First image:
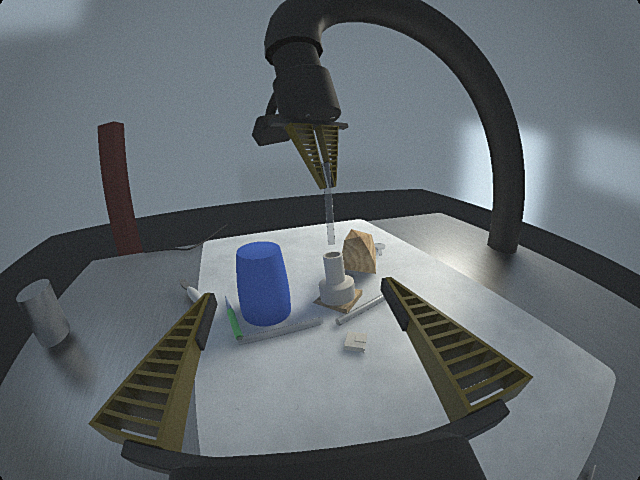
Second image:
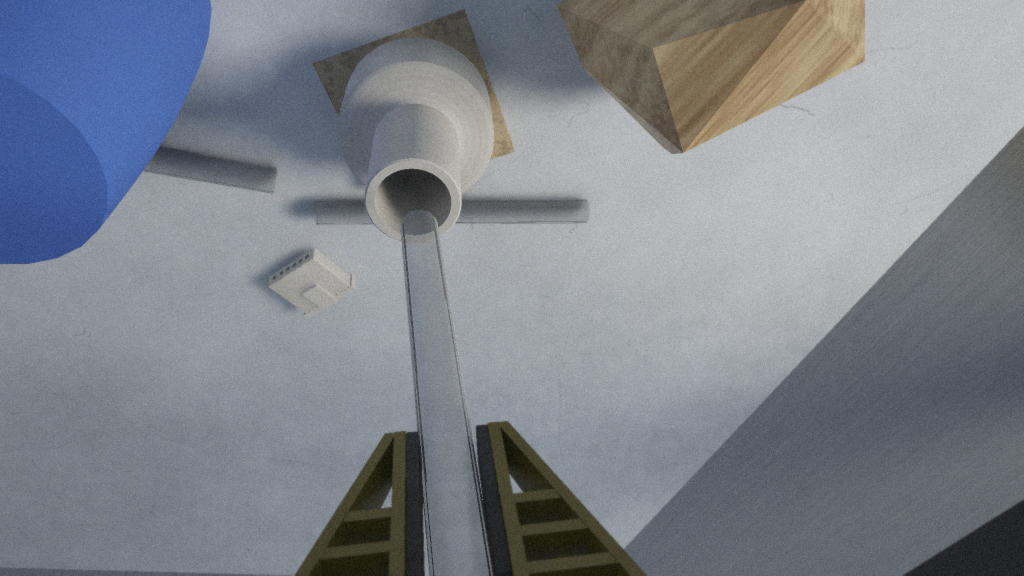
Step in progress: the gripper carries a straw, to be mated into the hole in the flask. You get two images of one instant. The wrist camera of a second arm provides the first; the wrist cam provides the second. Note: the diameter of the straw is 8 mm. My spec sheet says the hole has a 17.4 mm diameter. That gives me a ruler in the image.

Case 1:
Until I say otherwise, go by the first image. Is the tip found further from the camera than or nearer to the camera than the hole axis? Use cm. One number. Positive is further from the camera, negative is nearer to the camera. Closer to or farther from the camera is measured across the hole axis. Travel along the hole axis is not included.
0.2

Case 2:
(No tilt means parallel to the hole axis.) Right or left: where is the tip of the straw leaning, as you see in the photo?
left

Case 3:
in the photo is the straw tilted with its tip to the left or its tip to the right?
left

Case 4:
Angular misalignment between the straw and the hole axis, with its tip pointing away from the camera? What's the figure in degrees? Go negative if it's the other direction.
-3

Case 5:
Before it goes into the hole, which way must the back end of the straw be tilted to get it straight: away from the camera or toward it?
The back end must be tilted 3° toward the camera.

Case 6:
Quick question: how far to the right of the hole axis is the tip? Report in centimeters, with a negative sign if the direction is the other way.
0.1

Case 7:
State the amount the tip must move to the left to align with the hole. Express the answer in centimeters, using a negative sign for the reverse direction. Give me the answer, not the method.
0.1
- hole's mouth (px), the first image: (332, 254)
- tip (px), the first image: (331, 243)
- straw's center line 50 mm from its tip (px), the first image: (328, 198)
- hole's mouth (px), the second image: (413, 203)
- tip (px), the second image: (418, 226)
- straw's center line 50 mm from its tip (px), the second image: (439, 390)
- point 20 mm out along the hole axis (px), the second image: (410, 251)
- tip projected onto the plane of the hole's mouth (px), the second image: (420, 198)
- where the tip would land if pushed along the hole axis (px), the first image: (332, 254)

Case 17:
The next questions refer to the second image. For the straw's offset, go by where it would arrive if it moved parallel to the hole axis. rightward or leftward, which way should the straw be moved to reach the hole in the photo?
leftward

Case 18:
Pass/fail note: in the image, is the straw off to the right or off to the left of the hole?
Off to the right
